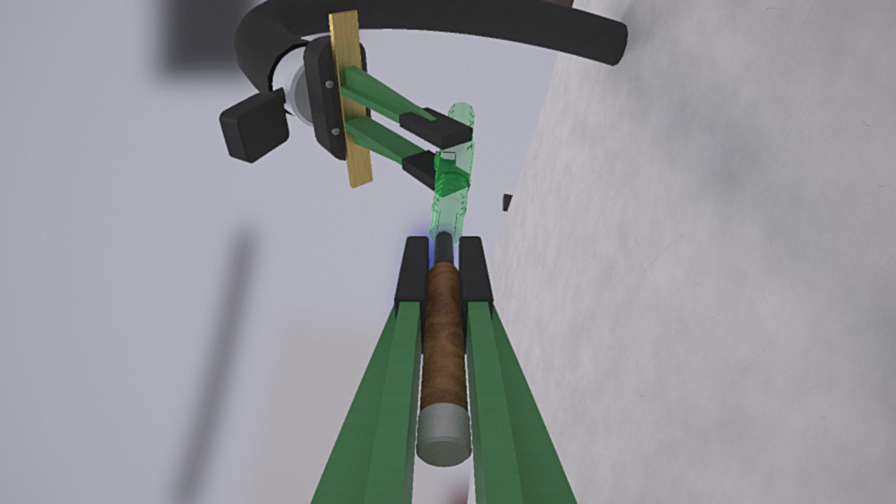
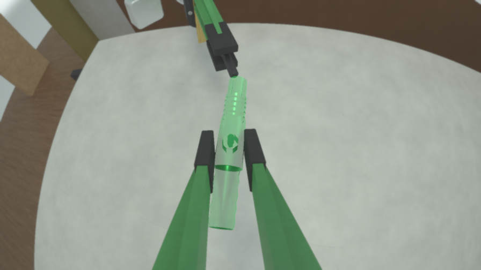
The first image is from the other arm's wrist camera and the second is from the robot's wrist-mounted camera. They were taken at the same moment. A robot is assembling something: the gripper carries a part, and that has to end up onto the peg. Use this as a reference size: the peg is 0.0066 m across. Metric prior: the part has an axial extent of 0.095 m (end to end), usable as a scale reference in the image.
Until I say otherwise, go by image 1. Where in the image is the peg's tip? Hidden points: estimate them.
(443, 238)
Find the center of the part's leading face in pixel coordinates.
(445, 235)
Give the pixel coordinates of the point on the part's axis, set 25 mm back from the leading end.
(451, 192)
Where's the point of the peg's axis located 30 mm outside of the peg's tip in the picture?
(443, 210)
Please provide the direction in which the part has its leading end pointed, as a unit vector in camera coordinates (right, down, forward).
[-0.10, 0.76, -0.65]
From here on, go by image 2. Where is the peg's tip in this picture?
(234, 75)
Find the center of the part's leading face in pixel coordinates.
(238, 81)
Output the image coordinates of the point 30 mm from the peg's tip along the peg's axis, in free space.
(248, 109)
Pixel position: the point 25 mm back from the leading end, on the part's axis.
(234, 113)
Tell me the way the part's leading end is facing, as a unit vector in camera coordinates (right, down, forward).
[0.10, -0.93, 0.37]
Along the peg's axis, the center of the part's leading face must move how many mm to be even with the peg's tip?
5.1 mm
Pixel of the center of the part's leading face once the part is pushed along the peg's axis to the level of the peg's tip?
(236, 76)
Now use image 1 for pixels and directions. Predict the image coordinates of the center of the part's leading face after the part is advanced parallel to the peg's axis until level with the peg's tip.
(445, 240)
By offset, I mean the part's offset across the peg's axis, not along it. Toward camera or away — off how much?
1.1 mm away from the camera.
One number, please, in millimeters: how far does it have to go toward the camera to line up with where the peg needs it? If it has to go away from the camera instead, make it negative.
+1.1 mm
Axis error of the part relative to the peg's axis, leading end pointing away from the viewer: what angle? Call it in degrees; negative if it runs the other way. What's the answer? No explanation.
+23
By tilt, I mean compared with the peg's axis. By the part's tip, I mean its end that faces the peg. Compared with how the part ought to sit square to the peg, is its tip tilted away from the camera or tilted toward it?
Away from the camera
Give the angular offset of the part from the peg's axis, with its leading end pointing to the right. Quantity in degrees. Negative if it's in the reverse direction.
-6
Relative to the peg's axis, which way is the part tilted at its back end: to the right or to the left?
right
